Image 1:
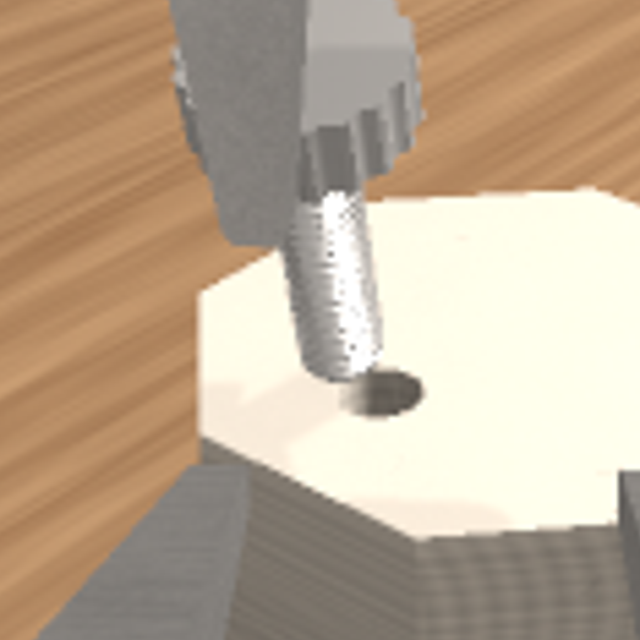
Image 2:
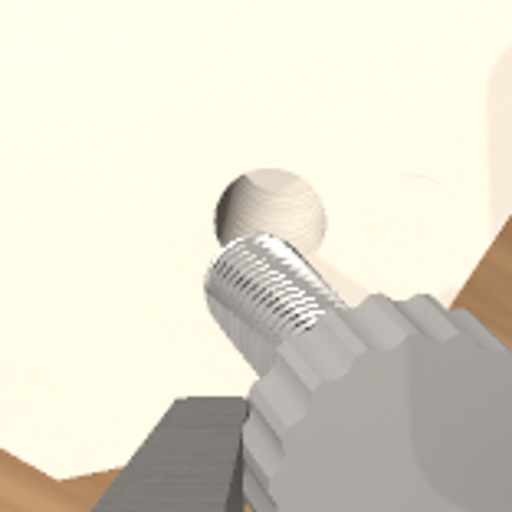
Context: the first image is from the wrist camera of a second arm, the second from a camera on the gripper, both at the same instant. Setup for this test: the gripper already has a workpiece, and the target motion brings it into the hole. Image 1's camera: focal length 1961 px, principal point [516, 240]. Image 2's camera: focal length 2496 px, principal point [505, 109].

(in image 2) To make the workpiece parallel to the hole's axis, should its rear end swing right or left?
left

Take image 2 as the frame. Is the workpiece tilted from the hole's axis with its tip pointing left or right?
left

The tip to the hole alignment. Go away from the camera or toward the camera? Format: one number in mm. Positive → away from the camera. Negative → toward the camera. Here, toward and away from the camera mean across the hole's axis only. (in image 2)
-4

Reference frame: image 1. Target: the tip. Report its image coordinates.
[342, 351]

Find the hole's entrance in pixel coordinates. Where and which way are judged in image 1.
[379, 392]

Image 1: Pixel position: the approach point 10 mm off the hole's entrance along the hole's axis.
[376, 299]

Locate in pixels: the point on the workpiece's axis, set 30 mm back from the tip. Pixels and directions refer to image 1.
[304, 116]

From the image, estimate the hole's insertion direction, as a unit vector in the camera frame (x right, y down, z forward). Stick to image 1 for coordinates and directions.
[-0.01, 0.88, 0.48]

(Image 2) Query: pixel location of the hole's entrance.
[270, 222]

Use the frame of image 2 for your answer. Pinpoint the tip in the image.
[253, 282]

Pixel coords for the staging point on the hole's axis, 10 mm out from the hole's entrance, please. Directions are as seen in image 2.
[262, 265]

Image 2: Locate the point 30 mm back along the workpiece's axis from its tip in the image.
[383, 437]

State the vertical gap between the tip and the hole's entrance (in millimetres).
4 mm

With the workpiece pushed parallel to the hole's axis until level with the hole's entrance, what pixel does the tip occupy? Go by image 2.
[256, 266]

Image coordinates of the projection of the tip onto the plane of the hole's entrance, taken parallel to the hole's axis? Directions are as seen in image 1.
[344, 384]
